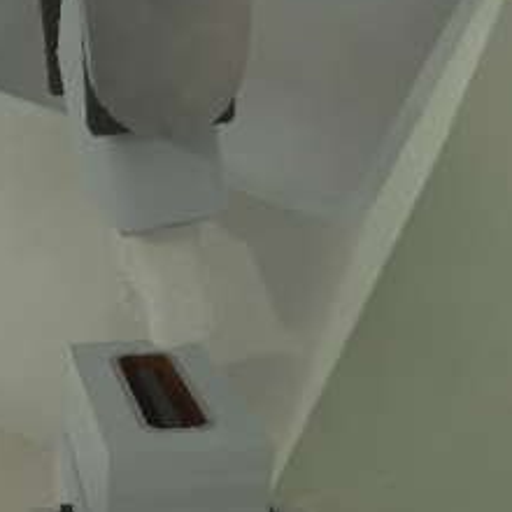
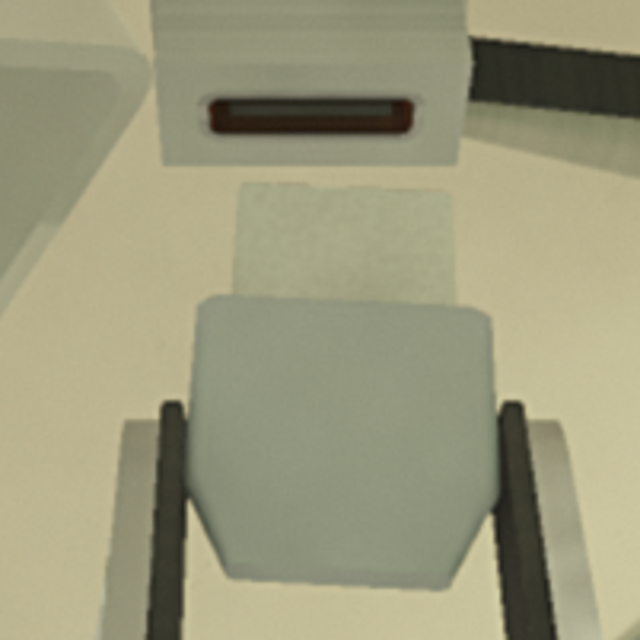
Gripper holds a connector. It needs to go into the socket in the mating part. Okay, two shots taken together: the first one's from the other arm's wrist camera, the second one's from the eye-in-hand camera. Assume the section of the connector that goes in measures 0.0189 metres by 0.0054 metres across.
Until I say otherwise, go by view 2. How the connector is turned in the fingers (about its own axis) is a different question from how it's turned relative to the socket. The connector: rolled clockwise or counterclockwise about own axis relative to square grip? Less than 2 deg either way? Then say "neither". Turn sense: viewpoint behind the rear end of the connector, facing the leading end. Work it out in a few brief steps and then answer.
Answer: Across its leading end, its midline runs from (238,193) to (451,203)
Square in the fingers, that would run from (238,193) to (451,203)
So it's rolled about 0°
Final answer: neither
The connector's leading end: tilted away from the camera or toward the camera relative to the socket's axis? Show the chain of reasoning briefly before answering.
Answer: If it were straight, the connector would be seen about 55° from end-on
It's seen about 66° from end-on
Its rear end leans 66 - 55 = 11° away from the camera, so its leading end points toward the camera
Final answer: Toward
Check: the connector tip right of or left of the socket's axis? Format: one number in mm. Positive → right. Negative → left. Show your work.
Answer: Leading end at (344,198), socket at (311,116)
Gap along the axis ≈ 8.8 mm
Pushed straight in, it lands at (340,119)
Its miss has a component of 29.8 px right
Scale that way ≈ 10.72 px/mm
Offset = 29.8 / 10.72 = 2.8 mm
Final answer: 2.8
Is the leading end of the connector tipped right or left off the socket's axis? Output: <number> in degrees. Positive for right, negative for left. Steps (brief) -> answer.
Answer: Leading end at (344,198)
30 mm back along its center line: (338,571)
If it were straight, that would be at (361,548)
The difference has a component of 23.7 px left
At about 13.54 px/mm, that's 23.7 / 13.54 = 1.8 mm
Its rear end leans asin(1.8 / 30) = 3° that way, so its leading end points right
Final answer: 3
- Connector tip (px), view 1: (165,315)
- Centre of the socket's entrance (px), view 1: (158,388)
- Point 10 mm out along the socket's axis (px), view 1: (163,294)
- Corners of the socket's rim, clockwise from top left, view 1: (114,356), (165,353), (210,426), (150,430)
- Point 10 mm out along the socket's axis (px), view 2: (313,207)
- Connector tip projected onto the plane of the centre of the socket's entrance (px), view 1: (161,399)
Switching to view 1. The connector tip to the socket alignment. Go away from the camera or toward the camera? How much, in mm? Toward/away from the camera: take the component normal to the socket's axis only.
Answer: Away, 2.8 mm
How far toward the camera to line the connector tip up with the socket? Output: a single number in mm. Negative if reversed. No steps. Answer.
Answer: -2.8
